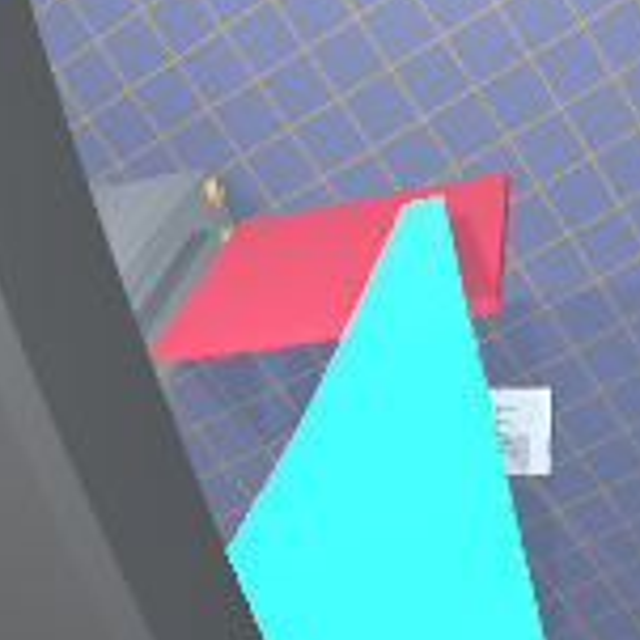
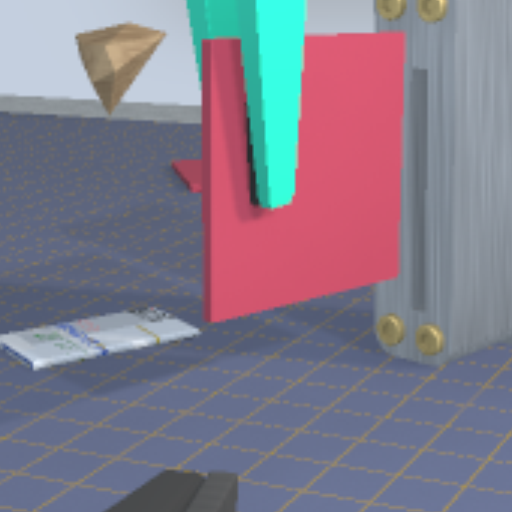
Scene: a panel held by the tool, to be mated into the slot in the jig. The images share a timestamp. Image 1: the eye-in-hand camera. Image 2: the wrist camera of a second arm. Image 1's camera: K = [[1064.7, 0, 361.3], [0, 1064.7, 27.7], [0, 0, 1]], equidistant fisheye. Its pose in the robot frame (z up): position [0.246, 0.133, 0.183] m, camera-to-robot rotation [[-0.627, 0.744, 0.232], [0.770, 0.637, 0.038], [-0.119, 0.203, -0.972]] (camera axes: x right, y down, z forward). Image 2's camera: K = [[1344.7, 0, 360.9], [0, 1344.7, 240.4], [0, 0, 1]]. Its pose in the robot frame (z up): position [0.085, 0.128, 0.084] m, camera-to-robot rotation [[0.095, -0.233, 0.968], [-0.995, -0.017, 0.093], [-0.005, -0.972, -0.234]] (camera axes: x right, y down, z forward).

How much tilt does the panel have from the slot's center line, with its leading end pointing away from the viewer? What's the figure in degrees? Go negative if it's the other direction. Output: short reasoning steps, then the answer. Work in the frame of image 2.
Leading end at [397, 156]
30 mm back along its center line: [281, 172]
If it were straight, that would be at [281, 180]
The difference has a component of 1.2 px toward the viewer
At about 4.21 px/mm, that's 1.2 / 4.21 = 0.3 mm
Its back end leans asin(0.3 / 30) = 1° that way, so its leading end points away from the viewer
So: 1
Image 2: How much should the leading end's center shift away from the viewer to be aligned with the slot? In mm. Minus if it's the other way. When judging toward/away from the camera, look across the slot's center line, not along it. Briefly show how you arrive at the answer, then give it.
Image 2: leading end at [397, 156], slot at [419, 192]
Image 1: leading end at [200, 284], slot at [175, 272]
Let g be the gap along the axis, d the offset away from image 2's camera, and s the offset downward in image 2
s ≈ -7.3 mm
In image 2 it looks 2.3 mm out along the axis: 0.65 g + 0.76 d + 0.02 s = 2.3
In image 1 it looks 3.5 mm out along the axis: 0.93 g + 0.23 d + 0.3 s = 3.5
Solving: g = 6.8 mm, d = -2.6 mm
So: 2.6
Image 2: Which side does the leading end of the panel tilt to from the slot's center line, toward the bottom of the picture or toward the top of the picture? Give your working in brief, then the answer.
Leading end at [397, 156]
30 mm back along its center line: [281, 172]
If it were straight, that would be at [281, 180]
The difference has a component of 7.2 px toward the top of the picture
At about 6.04 px/mm, that's 7.2 / 6.04 = 1.2 mm
Its back end leans asin(1.2 / 30) = 2° that way, so its leading end points toward the bottom of the picture
So: down
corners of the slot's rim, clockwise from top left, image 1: [208, 210], [214, 228], [134, 350], [125, 327]
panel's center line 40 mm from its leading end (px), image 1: [459, 239]
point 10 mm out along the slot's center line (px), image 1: [233, 262]
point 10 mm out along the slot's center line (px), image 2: [384, 200]
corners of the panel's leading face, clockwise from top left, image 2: [396, 31], [405, 32], [398, 277], [389, 275]
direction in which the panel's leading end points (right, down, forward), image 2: [0.66, -0.14, 0.74]
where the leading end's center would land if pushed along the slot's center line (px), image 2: [420, 151]
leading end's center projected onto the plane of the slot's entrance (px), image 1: [160, 291]
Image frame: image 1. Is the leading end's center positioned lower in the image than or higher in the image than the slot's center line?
lower
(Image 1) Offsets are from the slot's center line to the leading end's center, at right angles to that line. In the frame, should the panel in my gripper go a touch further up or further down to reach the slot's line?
up
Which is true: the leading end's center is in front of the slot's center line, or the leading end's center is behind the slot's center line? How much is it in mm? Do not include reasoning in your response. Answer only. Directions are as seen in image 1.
in front, 7.4 mm
